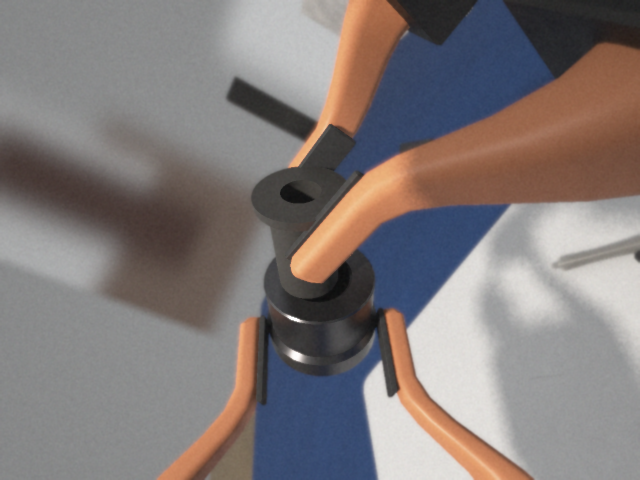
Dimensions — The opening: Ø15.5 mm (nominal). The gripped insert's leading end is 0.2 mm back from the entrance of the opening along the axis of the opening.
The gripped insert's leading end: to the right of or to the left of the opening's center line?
left
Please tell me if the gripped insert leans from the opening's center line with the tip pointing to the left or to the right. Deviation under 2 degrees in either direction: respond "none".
none
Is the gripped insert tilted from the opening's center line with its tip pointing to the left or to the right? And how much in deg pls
0 degrees
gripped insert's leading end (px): [308, 275]
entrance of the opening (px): [318, 275]
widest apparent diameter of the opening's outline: 61 px
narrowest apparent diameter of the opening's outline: 46 px
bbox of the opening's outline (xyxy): [288, 253, 349, 300]
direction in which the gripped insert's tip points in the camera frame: [0.05, 0.73, 0.68]
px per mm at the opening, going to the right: 4.0
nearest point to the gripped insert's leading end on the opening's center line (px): [318, 274]
